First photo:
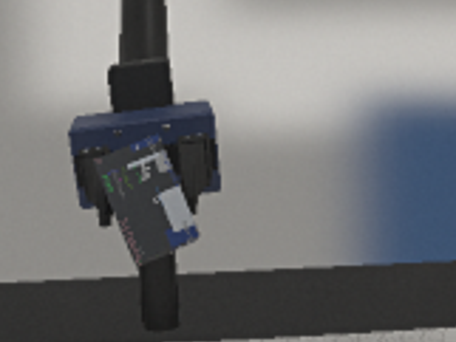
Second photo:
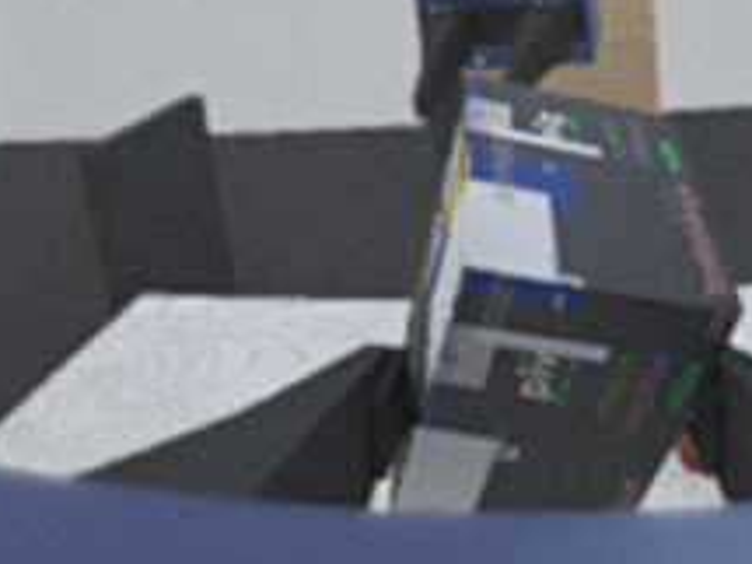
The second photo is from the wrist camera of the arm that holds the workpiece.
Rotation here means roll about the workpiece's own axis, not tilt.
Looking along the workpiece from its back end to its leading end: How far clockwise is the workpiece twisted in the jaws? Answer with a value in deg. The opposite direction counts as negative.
15
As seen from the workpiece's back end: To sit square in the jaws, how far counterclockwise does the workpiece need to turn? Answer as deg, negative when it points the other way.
15
